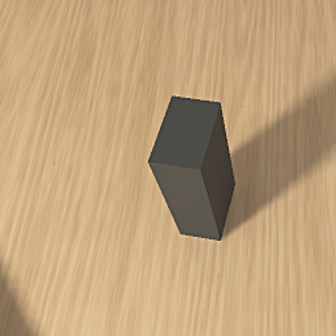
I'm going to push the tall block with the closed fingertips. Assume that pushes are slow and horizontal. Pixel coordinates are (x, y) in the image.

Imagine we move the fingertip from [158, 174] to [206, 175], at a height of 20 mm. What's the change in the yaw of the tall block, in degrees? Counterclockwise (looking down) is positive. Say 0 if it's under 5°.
-30
